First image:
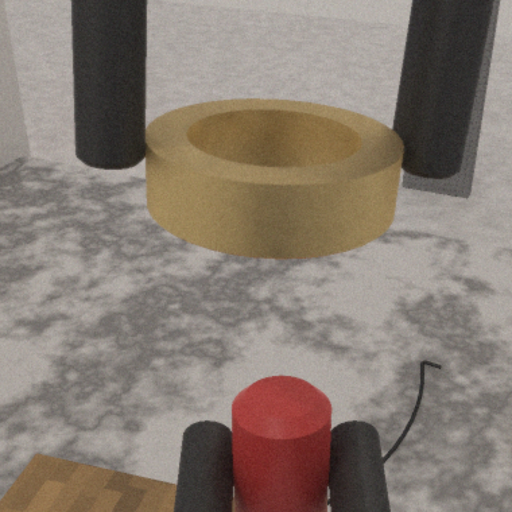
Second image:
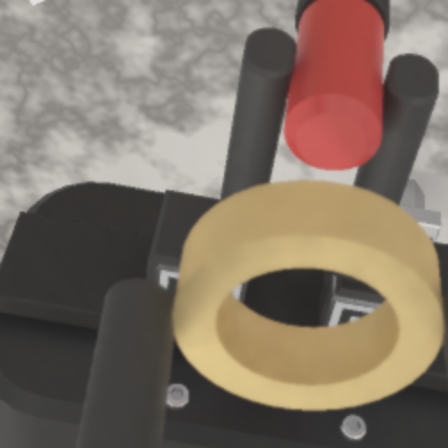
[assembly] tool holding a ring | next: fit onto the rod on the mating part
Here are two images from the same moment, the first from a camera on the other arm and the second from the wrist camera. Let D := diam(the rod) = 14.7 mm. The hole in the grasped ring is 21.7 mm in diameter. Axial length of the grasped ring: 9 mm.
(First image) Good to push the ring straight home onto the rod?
Not yet. Swing the ring's rear end 3° left, pivoting on its leading end. Then push it straight on.
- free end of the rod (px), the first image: [281, 396]
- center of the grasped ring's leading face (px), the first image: [270, 203]
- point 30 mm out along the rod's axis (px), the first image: [283, 202]
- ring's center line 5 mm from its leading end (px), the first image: [272, 166]
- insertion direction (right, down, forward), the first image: [0.00, 0.88, 0.47]
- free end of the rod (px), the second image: [331, 141]
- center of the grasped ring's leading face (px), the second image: [309, 271]
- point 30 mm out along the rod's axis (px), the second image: [318, 291]
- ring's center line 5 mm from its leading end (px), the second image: [308, 303]
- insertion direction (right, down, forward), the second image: [0.09, -0.60, 0.80]
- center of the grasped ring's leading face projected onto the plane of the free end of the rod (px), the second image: [323, 129]
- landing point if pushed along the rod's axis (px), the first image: [270, 387]
